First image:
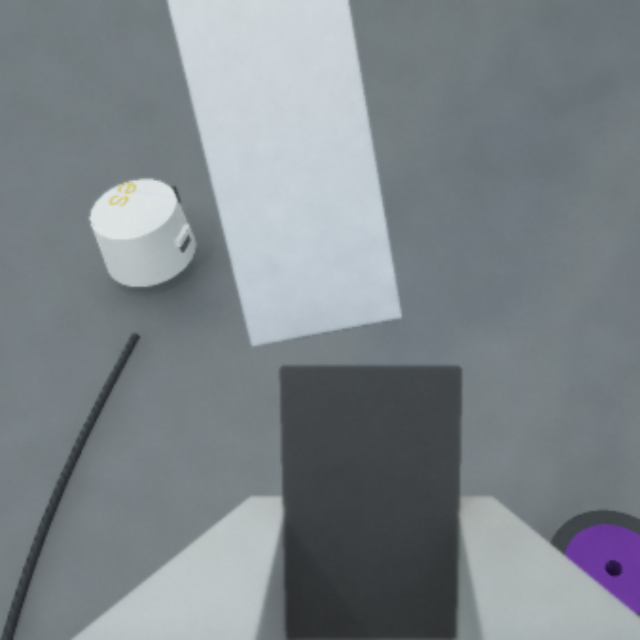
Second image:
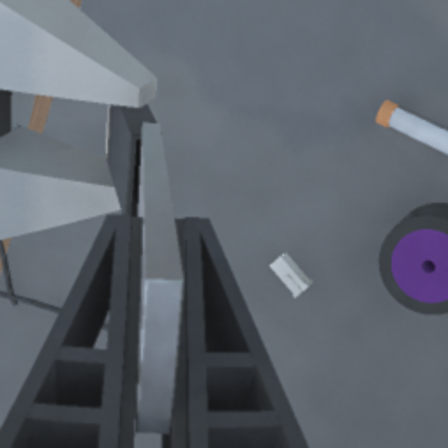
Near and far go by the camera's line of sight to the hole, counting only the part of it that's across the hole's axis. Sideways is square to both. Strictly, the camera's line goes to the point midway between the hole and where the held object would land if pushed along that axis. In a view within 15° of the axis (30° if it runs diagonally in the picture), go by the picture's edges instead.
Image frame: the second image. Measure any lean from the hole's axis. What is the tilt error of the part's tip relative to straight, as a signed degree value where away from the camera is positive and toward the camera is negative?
+14°
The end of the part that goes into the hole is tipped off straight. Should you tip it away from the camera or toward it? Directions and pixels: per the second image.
toward
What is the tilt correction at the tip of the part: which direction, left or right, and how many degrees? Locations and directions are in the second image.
Left, 5°
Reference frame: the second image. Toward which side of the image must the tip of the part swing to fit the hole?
Left
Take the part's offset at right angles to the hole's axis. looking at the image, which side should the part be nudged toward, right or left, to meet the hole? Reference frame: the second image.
left
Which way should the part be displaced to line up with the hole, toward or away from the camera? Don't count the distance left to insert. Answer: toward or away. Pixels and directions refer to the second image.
away
